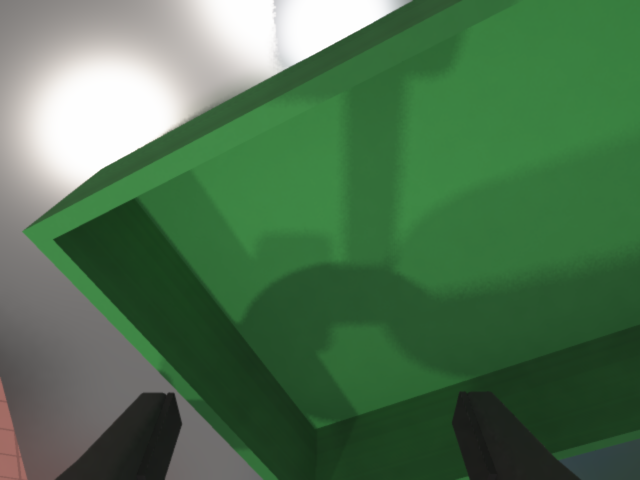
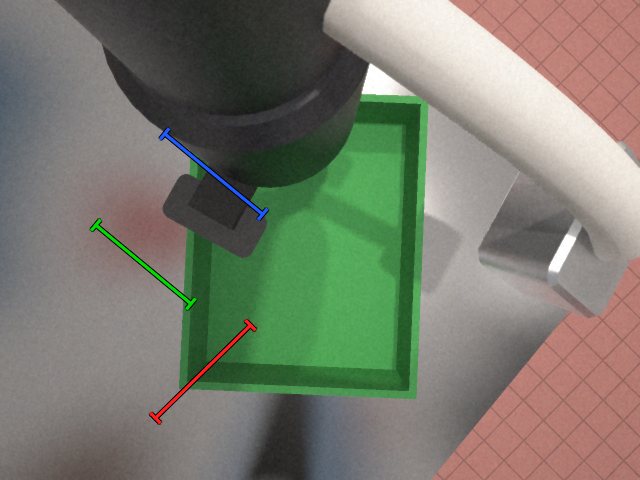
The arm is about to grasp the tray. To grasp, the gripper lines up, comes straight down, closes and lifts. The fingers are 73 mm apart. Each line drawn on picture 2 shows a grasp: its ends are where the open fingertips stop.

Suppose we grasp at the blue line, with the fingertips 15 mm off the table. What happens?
It's held firmly, and lifts cleanly.
